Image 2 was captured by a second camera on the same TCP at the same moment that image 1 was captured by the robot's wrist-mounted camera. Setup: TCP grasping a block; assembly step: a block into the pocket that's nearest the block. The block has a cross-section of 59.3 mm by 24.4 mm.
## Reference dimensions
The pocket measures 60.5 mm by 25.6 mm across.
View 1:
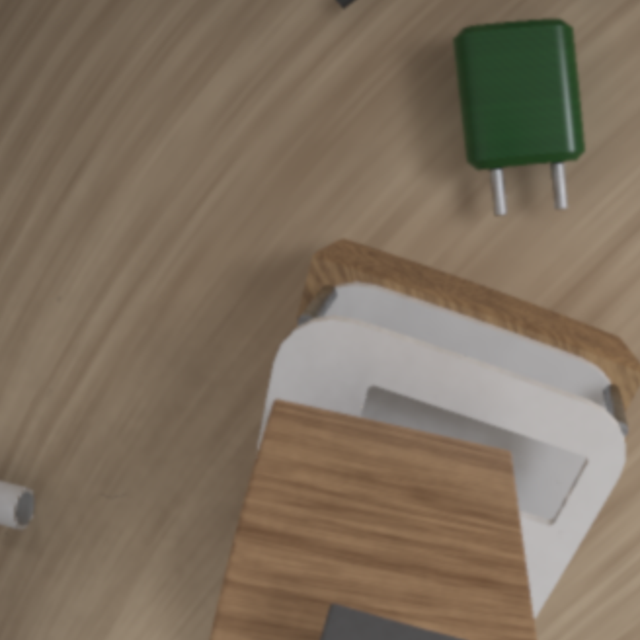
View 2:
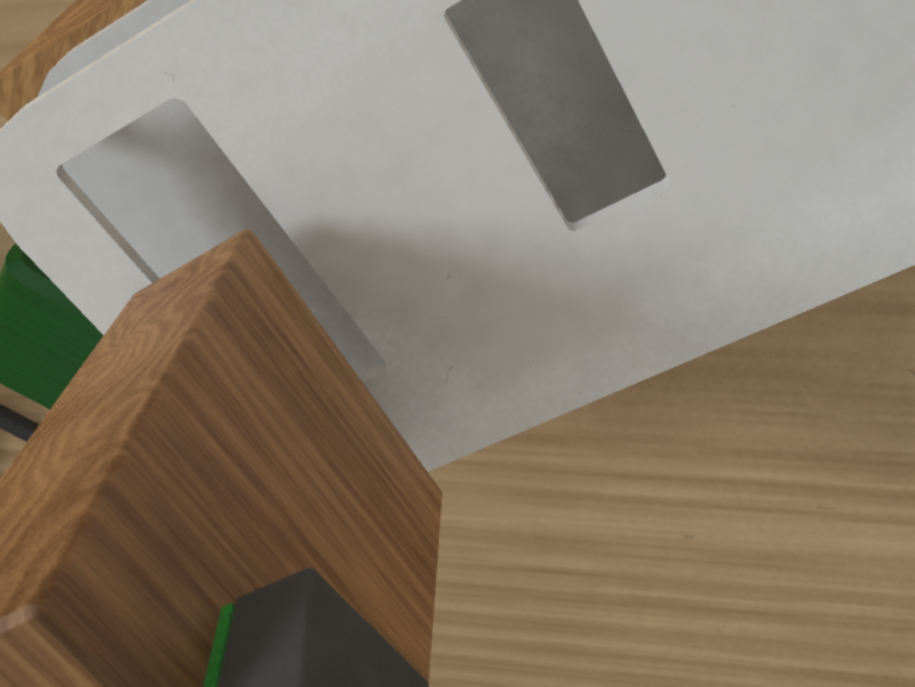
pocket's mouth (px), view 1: [466, 459]
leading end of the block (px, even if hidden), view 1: [384, 460]
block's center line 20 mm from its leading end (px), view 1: [379, 517]
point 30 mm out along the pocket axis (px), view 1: [455, 534]
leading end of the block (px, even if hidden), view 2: [295, 398]
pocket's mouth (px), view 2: [232, 275]
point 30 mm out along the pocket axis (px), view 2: [196, 386]
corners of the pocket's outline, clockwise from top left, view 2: [51, 170], [178, 93], [390, 368], [275, 422]
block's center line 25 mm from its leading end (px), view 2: [266, 484]
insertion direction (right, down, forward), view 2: [0.00, -0.59, 0.81]
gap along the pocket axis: 11.2 mm
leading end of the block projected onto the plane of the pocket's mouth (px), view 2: [303, 359]
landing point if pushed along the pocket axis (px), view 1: [391, 436]

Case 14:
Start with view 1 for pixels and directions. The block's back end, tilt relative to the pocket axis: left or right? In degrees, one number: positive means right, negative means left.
7.8

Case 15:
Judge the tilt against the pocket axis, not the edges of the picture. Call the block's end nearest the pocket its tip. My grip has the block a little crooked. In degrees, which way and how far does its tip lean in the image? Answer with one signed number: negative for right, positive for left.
7.8°

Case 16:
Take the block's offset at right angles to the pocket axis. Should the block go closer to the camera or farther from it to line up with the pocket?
Farther

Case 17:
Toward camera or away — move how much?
2.0 mm away from the camera.

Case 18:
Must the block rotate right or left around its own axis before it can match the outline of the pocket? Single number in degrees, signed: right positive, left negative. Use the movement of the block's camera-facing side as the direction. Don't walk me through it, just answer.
1.0

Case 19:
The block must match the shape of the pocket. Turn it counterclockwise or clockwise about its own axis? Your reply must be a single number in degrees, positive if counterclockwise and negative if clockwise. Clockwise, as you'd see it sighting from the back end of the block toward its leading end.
-1.0

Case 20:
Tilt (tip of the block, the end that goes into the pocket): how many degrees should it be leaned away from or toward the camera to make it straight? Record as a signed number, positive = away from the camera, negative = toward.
3.8°

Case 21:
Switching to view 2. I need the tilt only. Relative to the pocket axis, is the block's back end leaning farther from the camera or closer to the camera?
closer

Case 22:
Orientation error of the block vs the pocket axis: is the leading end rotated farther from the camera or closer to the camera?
farther
